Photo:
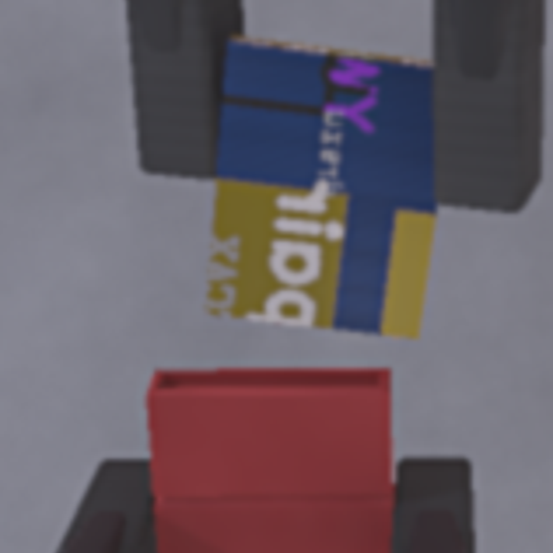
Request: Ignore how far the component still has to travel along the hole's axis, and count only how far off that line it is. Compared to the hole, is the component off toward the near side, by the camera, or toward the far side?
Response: Toward the near side, 3.8 mm.

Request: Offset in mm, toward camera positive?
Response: 3.8 mm

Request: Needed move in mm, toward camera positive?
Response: -3.8 mm

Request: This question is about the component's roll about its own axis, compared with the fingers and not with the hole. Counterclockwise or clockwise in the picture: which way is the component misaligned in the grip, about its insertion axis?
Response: counterclockwise

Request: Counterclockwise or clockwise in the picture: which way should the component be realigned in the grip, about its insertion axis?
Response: clockwise

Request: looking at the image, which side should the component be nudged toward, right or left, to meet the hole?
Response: left

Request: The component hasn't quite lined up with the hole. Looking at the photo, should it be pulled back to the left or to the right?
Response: It should be pulled back to the left.

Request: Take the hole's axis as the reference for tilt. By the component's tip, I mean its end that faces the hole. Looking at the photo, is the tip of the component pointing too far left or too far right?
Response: It's pointing too far left.

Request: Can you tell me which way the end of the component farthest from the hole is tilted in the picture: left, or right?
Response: Right
